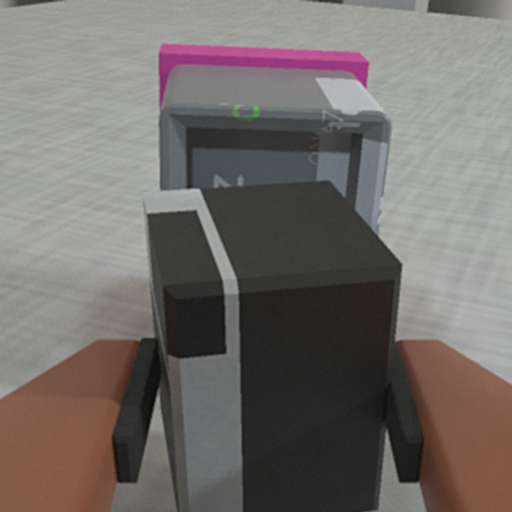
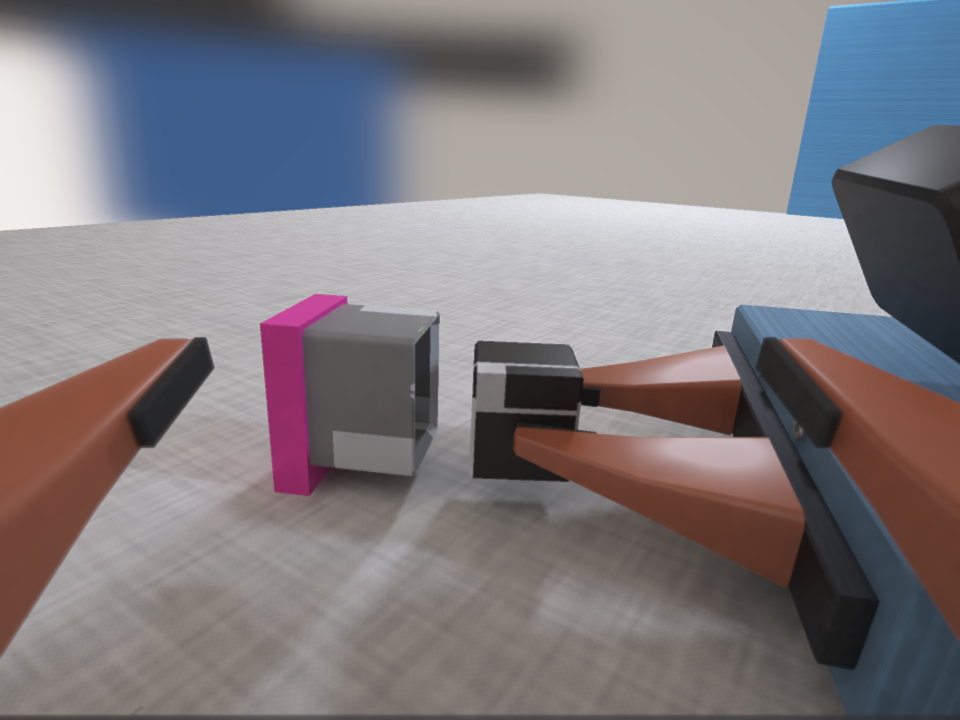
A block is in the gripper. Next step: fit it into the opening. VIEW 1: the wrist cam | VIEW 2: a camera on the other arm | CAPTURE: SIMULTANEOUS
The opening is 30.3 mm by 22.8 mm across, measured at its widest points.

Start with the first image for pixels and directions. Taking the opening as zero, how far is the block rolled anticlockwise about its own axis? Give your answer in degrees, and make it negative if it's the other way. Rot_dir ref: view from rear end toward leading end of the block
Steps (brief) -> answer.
Across its leading end, its midline runs from (159, 305) to (315, 291)
Matched to the opening, that would run from (159, 301) to (314, 294)
So it's rolled about 3° anticlockwise
Answer: 3

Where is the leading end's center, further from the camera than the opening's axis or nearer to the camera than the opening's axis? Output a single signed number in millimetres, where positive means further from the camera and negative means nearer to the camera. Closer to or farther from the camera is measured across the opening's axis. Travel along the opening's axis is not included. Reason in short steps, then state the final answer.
The first image: leading end at (238, 298), opening at (270, 247)
The second image: leading end at (471, 407), opening at (427, 390)
Let g be the gap along the axis, d the offset away from the first image's camera, and s the offset to the right in the first image
s ≈ -4.8 mm
In the first image it looks 5.3 mm out along the axis: 0.38 g + 0.92 d + 0.05 s = 5.3
In the second image it looks 11.6 mm out along the axis: 0.98 g + 0.11 d + 0.18 s = 11.6
Solving: g = 12.6 mm, d = 0.8 mm
Answer: 0.8

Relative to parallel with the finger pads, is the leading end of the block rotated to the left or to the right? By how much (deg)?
12° left

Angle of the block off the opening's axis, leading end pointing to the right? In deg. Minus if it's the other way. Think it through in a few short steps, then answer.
Leading end at (238, 298)
20 mm back along its center line: (273, 384)
If it were straight, that would be at (245, 384)
The difference has a component of 27.8 px to the right
At about 9.98 px/mm, that's 27.8 / 9.98 = 2.8 mm
Its rear end leans asin(2.8 / 20) = 8° that way, so its leading end points to the left
Answer: -8

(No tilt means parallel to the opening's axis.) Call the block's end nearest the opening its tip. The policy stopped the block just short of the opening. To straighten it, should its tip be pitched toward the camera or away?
Its tip should be pitched away from the camera.

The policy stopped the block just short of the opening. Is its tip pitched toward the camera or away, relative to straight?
Its tip is pitched toward the camera.

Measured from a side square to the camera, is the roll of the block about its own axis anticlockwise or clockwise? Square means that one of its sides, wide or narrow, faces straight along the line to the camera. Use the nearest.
clockwise

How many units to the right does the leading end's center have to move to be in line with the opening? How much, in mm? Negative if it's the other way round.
4.8

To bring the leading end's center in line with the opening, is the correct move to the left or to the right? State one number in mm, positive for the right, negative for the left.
4.8
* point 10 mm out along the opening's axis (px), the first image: (275, 278)
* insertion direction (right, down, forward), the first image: [-0.06, -0.51, 0.86]
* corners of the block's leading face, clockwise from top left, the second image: (474, 345), (470, 434), (468, 472), (473, 374)
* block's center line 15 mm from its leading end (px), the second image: (530, 409)
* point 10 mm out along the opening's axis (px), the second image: (465, 393)
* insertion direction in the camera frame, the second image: [-0.99, -0.08, 0.12]
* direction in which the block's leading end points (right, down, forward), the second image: [-1.00, -0.04, -0.02]
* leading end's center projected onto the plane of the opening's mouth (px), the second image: (423, 402)
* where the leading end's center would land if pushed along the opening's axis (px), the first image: (235, 257)
